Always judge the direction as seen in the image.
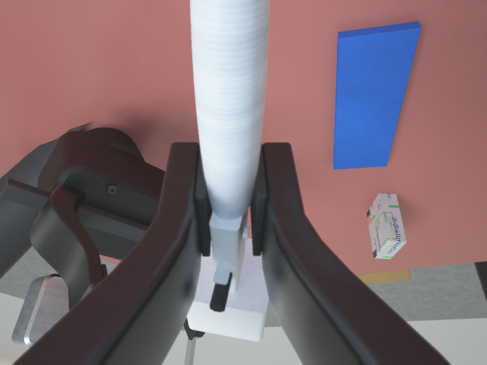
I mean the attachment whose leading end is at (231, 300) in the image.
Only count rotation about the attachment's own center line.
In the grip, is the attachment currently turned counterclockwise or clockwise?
Clockwise
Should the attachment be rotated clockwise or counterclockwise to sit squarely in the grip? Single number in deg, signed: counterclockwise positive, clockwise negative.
+11.4
